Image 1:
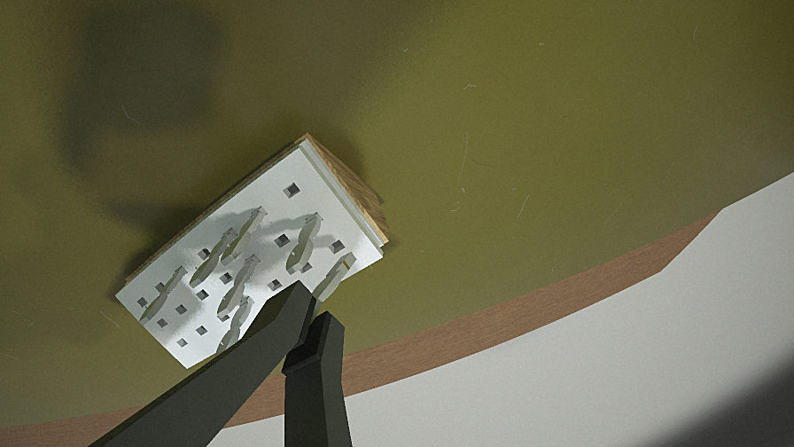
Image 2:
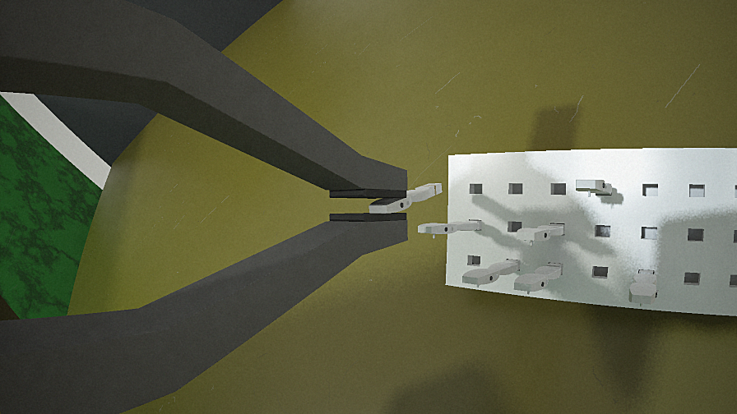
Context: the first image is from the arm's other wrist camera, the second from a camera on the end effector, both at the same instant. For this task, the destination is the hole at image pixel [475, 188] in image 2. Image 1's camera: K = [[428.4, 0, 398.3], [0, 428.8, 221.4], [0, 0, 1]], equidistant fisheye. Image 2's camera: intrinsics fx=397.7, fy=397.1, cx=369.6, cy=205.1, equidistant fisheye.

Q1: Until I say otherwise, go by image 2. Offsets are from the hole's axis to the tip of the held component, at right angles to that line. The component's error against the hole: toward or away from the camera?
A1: Away
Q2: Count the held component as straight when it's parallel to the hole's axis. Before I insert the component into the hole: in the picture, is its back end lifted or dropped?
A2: Dropped
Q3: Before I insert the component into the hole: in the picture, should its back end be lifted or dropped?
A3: Lifted
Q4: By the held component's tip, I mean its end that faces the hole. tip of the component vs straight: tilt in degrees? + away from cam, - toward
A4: +13°
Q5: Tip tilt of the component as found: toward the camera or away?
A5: As found, the tip is tilted 13° away from the camera.
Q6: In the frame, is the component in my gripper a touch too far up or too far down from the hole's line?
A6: down
